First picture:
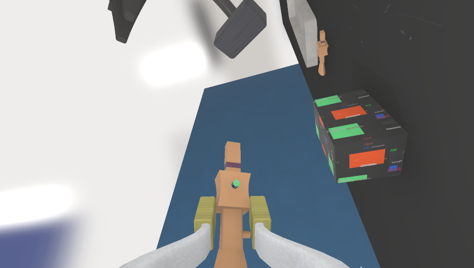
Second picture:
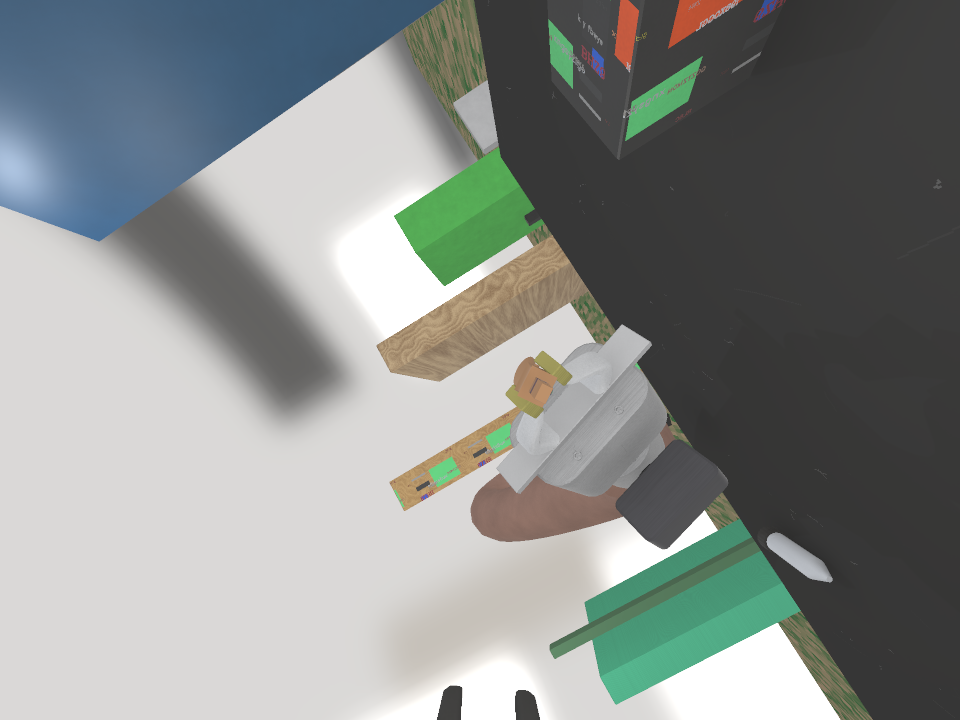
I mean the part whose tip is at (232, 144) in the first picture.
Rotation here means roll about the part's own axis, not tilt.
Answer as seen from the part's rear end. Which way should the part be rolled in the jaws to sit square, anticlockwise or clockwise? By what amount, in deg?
14° anticlockwise
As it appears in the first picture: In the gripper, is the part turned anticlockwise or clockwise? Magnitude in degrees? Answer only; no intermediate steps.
14° clockwise
